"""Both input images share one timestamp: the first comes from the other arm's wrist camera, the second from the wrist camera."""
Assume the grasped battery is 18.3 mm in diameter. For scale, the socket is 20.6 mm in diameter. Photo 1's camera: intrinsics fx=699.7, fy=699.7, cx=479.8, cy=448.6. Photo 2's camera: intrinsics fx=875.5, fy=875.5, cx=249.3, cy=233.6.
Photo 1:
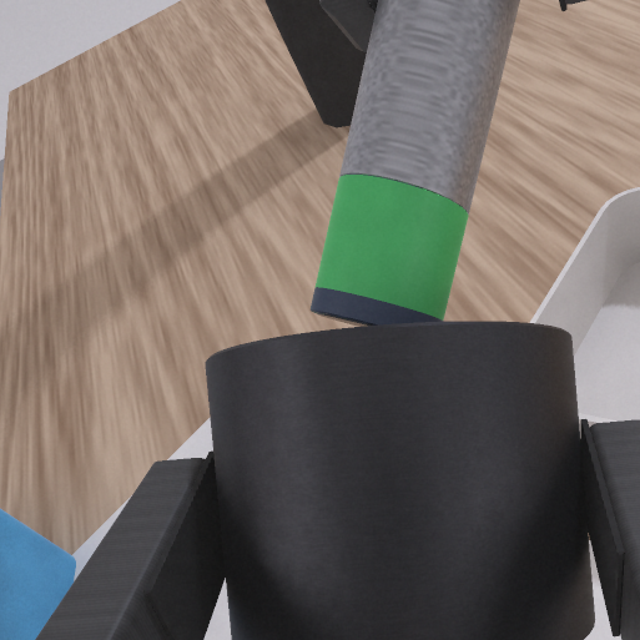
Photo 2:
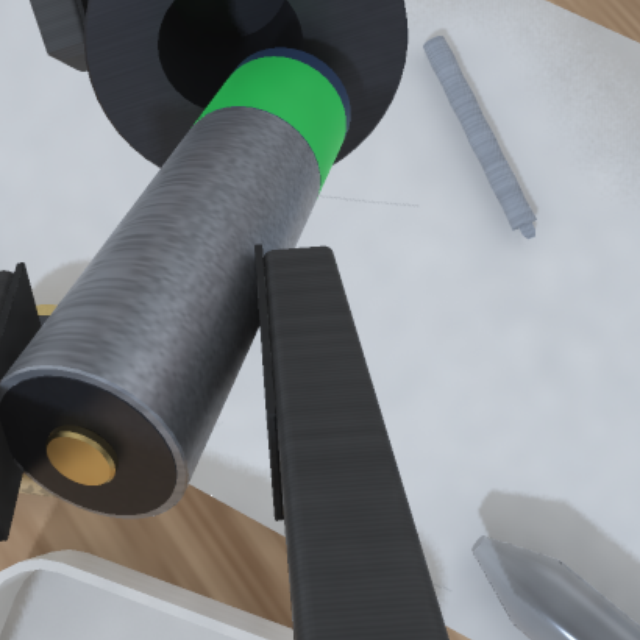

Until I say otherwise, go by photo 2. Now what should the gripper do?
Tilt the grasped battery's tail end 19° right, pivoting on its tip. Shift the grasped battery 7.1 mm left and 8.1 mm to the near side. Then guide it straight in.
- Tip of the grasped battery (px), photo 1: (374, 329)
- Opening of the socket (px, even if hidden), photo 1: (407, 349)
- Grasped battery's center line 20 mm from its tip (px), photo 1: (407, 186)
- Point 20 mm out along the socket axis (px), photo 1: (393, 192)
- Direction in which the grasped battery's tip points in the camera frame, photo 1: [-0.24, 0.97, 0.10]
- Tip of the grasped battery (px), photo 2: (288, 107)
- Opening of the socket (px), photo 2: (230, 47)
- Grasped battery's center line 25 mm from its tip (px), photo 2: (233, 200)
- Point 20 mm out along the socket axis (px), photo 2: (233, 109)
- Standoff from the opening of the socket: 4.4 mm
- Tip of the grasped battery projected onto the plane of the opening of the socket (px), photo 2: (285, 94)
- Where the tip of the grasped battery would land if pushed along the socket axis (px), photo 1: (377, 360)
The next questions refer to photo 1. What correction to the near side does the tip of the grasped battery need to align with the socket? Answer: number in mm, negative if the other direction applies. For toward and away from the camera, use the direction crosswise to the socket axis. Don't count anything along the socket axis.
10.0
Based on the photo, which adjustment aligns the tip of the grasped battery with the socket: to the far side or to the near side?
Near side
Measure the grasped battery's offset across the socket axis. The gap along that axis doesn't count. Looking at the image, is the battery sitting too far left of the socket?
Yes
